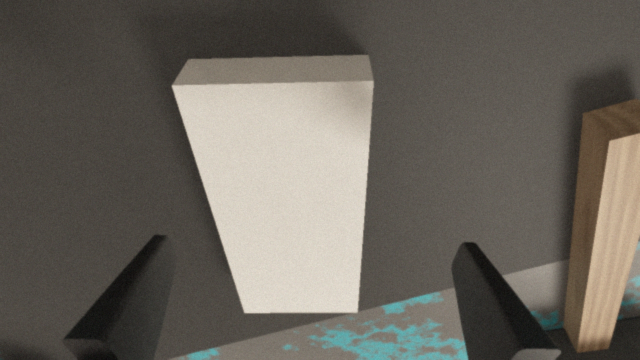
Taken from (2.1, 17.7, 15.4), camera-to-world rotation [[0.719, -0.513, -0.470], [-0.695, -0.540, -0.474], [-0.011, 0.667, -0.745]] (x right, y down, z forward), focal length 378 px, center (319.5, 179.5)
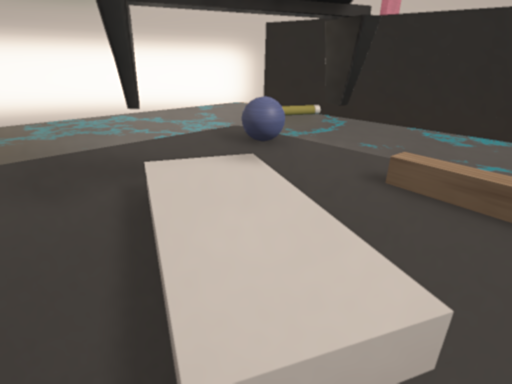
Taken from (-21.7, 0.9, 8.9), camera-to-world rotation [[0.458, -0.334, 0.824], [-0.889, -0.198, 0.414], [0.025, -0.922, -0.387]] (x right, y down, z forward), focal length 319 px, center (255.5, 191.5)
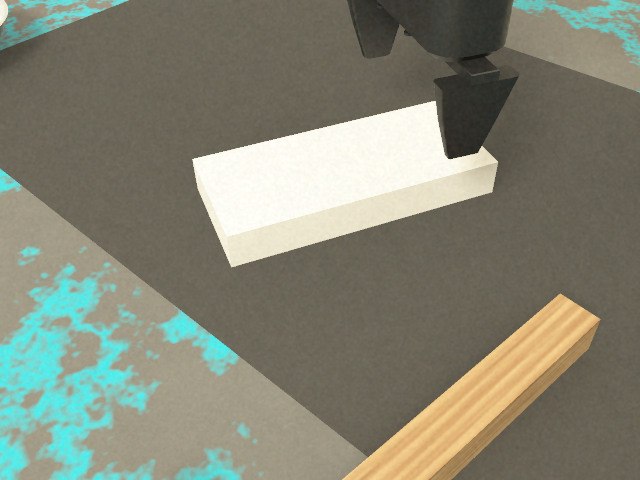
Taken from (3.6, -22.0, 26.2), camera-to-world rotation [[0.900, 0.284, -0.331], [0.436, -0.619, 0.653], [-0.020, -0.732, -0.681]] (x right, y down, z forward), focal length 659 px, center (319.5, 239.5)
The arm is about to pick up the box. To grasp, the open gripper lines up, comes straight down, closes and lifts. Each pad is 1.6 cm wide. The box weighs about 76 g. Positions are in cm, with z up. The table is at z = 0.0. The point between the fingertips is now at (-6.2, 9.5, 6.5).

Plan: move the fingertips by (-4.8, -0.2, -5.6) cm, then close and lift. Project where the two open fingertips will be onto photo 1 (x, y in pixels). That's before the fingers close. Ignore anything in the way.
(160, 206) and (354, 211)

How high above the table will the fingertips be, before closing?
1.0 cm

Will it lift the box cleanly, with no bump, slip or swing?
No.

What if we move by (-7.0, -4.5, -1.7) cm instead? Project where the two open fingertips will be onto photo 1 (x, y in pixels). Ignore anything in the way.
(186, 313) and (378, 318)

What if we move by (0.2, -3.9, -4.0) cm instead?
(267, 216) and (479, 221)
